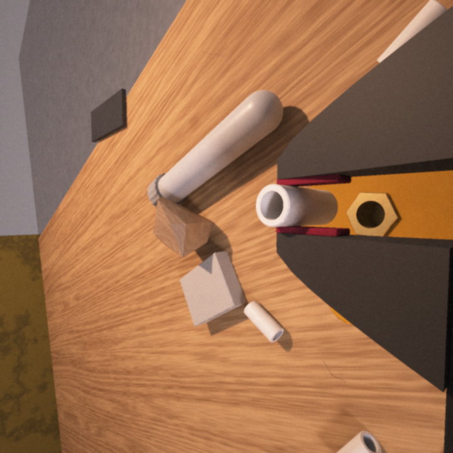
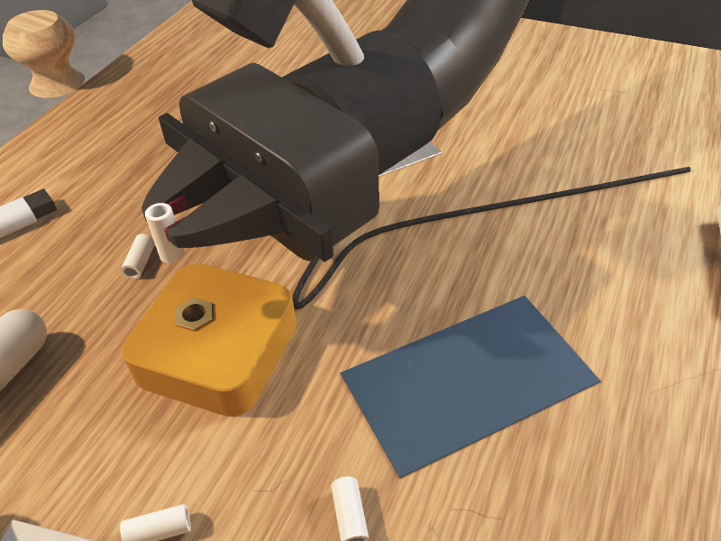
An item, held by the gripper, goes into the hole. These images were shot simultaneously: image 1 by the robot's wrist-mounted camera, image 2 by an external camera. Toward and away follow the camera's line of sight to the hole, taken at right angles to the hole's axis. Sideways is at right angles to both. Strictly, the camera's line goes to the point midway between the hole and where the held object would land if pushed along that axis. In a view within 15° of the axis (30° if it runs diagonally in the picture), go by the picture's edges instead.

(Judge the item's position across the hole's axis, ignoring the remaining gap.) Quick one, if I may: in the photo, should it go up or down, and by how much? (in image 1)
Down, 2 mm
